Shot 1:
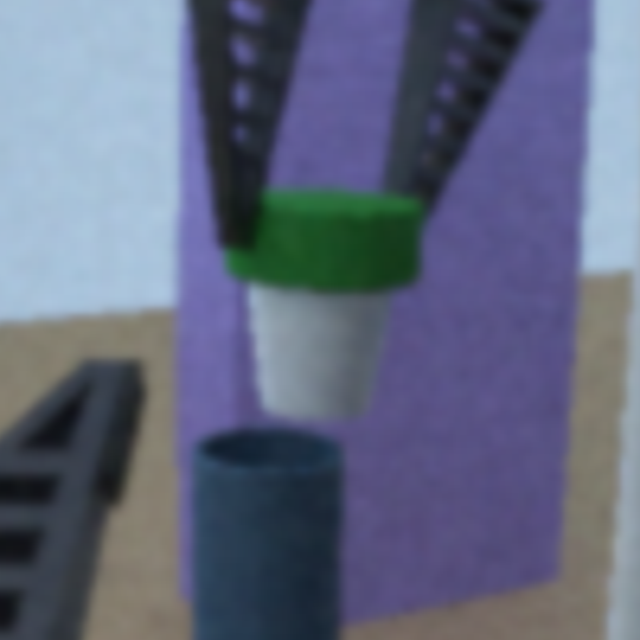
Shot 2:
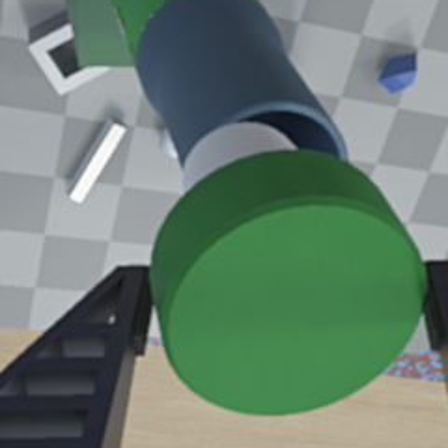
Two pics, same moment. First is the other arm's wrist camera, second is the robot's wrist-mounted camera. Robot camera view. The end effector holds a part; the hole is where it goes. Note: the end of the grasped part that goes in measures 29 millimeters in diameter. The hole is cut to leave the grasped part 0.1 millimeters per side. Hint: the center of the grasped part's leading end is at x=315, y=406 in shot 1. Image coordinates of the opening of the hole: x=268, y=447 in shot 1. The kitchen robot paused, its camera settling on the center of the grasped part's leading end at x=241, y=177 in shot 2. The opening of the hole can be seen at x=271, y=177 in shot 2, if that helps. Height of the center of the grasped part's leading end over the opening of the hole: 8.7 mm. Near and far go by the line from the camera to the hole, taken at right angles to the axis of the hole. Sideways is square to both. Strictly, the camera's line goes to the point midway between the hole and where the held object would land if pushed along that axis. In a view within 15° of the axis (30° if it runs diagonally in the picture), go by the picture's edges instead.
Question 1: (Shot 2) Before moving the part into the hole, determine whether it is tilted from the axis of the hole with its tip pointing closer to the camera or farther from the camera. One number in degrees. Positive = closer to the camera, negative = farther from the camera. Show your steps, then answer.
If it were straight, the part would be seen about 32° from end-on
It's seen about 31° from end-on
Its tail end leans 32 - 31 = 1° closer to the camera, so its tip points farther from the camera
Final answer: -1
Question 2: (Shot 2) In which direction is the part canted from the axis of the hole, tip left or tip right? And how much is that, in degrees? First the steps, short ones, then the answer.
Tip at x=241, y=177
30 mm back along its center line: x=278, y=267
If it were straight, that would be at x=283, y=267
The difference has a component of 4.8 px left
At about 6.27 px/mm, that's 4.8 / 6.27 = 0.8 mm
Its tail end leans asin(0.8 / 30) = 2° that way, so its tip points right
Final answer: right, 2°
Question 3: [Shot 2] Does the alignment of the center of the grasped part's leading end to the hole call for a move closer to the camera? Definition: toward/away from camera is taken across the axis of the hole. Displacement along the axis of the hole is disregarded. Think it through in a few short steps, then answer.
Shot 2: tip at x=241, y=177, hole at x=271, y=177
Shot 1: tip at x=315, y=406, hole at x=268, y=447
Let g be the gap along the axis, d the offset away from shot 2's camera, and s the offset to the right in shot 2
s ≈ -5.2 mm
In shot 2 it looks -2.6 mm out along the axis: 0.54 g + 0.84 d + 0.02 s = -2.6
In shot 1 it looks 8.9 mm out along the axis: 0.95 g + 0.11 d - 0.29 s = 8.9
Solving: g = 8.8 mm, d = -8.6 mm
Final answer: no
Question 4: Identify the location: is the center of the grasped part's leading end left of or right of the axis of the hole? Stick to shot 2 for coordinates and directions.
left
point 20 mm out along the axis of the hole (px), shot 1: x=269, y=355
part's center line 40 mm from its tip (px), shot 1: x=325, y=217
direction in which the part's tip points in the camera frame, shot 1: [-0.07, 0.97, 0.24]
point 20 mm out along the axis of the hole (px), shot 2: x=299, y=230
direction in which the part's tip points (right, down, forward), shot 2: [-0.24, -0.56, 0.79]
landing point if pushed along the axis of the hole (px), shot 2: x=231, y=155
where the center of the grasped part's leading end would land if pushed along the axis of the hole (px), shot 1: x=315, y=445
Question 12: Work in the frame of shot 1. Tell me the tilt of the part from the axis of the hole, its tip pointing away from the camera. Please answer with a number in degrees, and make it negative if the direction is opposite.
-1
